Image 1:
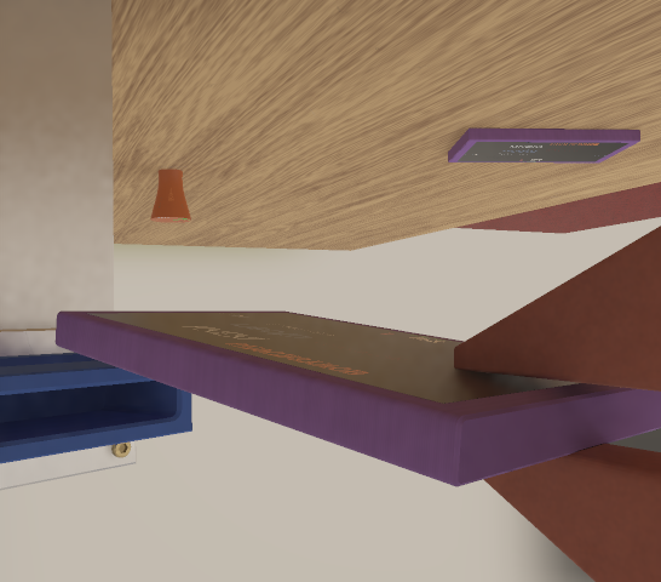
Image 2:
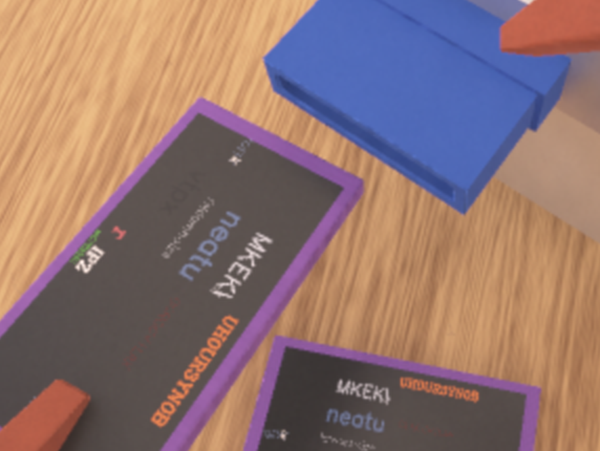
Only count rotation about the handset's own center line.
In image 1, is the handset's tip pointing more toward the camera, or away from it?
Away
